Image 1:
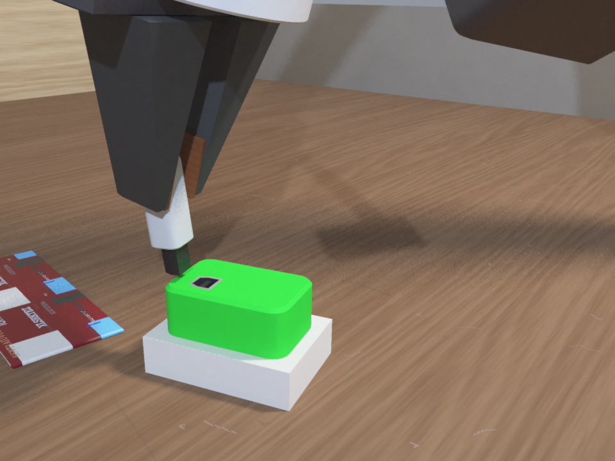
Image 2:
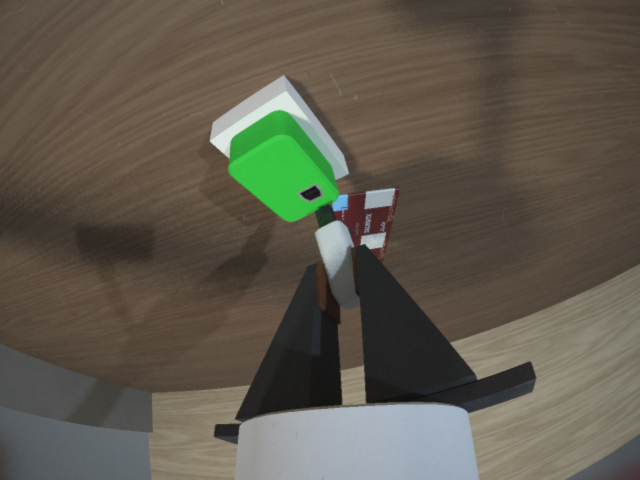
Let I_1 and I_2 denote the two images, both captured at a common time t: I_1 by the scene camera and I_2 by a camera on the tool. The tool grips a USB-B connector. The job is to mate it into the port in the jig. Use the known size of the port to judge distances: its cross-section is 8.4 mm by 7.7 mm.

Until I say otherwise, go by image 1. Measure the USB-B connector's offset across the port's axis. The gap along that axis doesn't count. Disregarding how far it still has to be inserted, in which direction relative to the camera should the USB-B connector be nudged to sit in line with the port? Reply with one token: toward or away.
toward
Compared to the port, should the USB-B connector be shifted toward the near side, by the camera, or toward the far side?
Toward the near side, 6.2 mm.
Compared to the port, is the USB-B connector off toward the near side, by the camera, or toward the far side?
Toward the far side, 6.2 mm.
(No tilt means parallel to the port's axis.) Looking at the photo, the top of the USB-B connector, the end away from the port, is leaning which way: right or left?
left
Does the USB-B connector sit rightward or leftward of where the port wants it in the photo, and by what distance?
Leftward, 10.0 mm
